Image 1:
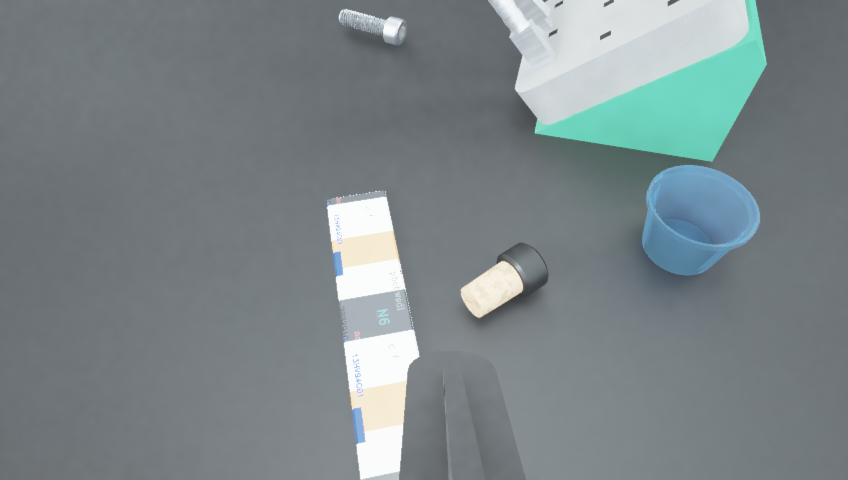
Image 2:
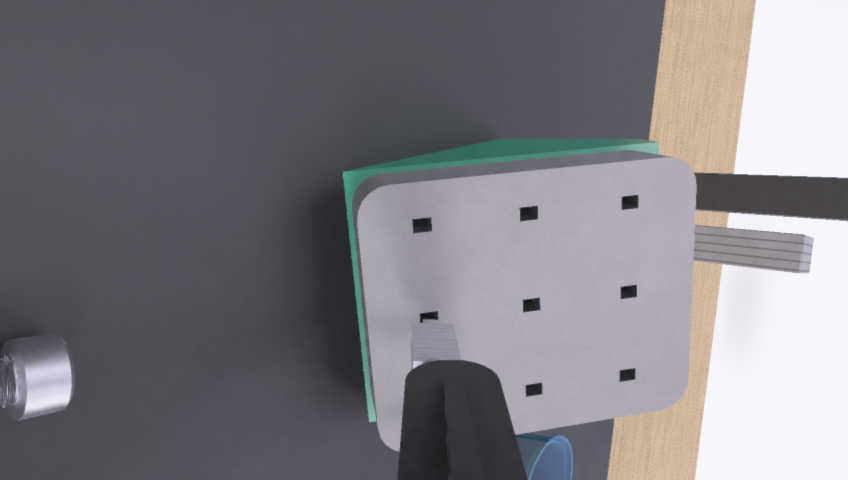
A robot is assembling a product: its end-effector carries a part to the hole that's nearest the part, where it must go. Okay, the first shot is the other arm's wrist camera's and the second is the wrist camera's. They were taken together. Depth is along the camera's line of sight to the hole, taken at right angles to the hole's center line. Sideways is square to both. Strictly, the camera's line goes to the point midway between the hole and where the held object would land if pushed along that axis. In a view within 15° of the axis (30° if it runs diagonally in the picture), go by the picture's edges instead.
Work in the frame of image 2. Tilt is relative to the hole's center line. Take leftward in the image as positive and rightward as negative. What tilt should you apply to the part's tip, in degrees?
8°
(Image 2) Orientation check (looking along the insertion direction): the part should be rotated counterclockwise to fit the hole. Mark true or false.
True
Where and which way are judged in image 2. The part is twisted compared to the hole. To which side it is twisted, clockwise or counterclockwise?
Clockwise
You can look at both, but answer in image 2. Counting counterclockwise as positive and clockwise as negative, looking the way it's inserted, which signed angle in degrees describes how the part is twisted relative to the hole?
-7°
